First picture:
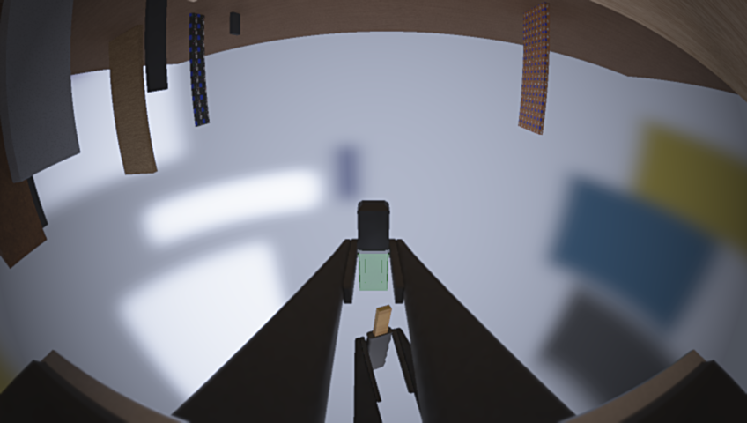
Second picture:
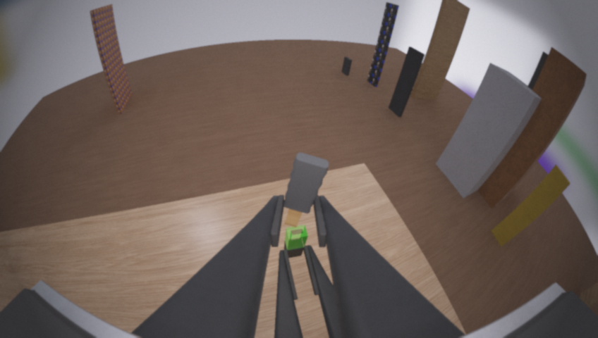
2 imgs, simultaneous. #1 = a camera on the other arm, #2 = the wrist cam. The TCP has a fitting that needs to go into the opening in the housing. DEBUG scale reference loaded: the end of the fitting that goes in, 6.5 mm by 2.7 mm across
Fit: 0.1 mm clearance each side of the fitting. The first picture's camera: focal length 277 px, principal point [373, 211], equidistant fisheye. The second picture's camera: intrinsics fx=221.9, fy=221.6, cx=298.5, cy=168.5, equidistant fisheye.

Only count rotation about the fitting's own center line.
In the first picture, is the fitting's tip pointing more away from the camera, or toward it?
Toward
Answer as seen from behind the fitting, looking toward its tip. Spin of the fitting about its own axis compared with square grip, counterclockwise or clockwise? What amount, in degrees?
12° clockwise
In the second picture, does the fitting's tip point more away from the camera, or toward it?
Away
